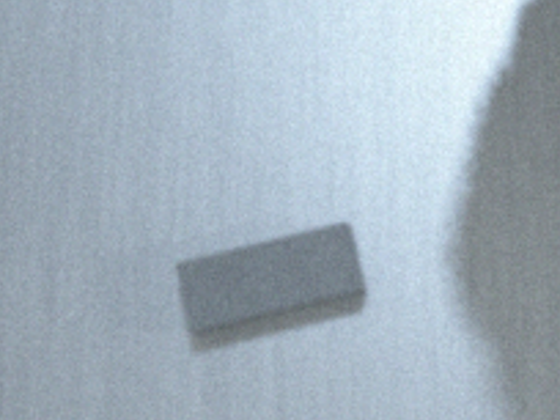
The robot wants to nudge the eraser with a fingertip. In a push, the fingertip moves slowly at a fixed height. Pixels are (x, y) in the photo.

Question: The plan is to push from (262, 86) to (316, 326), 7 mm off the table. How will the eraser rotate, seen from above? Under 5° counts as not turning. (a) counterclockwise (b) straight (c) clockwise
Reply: c
